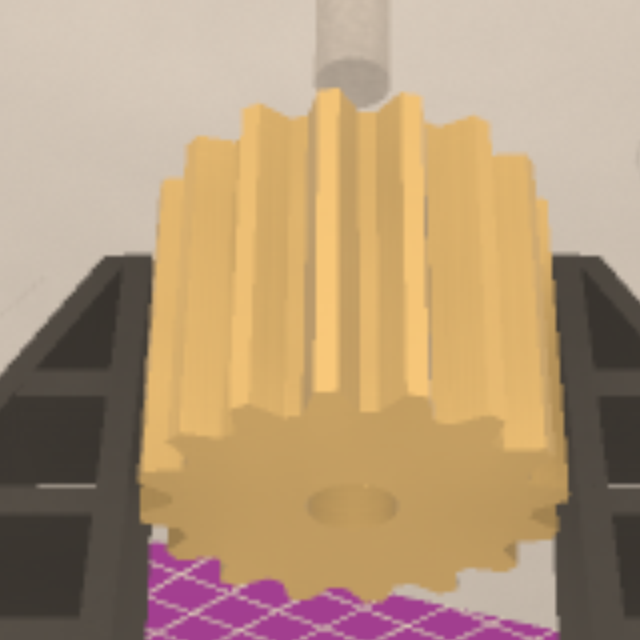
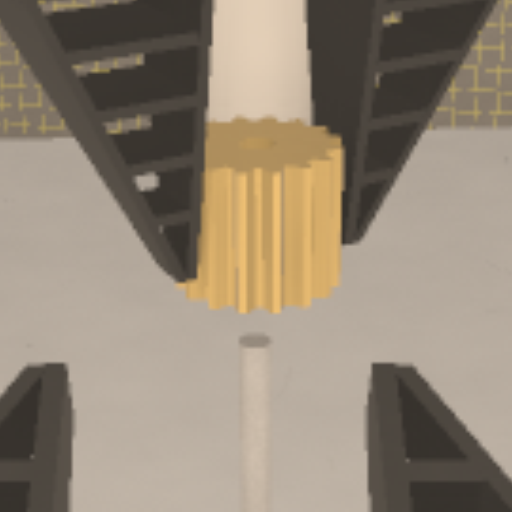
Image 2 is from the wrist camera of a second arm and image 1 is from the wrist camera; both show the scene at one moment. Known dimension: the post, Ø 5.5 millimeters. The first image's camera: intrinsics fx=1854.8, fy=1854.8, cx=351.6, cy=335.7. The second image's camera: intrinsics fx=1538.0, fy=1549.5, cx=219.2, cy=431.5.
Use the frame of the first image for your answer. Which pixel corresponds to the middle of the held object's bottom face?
[352, 219]
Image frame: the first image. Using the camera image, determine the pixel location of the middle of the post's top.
[352, 83]
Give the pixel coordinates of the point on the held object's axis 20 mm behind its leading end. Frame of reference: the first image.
[352, 470]
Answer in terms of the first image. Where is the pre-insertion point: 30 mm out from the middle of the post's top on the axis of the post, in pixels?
[352, 441]
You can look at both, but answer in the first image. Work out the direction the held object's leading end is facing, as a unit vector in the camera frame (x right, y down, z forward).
[0.00, -0.83, 0.56]
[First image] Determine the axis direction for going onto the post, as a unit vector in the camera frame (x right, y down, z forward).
[0.00, -0.83, 0.56]
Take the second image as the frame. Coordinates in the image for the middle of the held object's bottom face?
[257, 278]
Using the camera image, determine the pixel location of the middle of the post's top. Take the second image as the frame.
[255, 340]
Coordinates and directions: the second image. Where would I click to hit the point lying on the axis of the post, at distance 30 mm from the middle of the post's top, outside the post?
[254, 167]
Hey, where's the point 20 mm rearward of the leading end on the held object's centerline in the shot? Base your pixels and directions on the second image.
[256, 159]
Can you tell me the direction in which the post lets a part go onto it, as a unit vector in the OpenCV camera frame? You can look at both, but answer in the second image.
[0.02, 0.87, 0.49]
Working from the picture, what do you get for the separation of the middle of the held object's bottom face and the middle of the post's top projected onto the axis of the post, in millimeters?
11.5 mm
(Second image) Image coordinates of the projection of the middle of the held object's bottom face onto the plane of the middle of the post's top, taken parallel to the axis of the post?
[257, 343]
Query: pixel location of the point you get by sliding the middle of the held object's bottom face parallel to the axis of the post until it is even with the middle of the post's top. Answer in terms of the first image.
[352, 93]
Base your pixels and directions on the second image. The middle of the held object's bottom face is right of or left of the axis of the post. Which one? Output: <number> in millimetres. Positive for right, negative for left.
+0.5
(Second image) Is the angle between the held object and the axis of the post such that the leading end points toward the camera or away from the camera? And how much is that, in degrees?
0.0 degrees
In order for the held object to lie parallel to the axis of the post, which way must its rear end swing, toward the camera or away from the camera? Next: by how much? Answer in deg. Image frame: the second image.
0.0 degrees
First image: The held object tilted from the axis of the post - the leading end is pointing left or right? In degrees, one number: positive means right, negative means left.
0.0
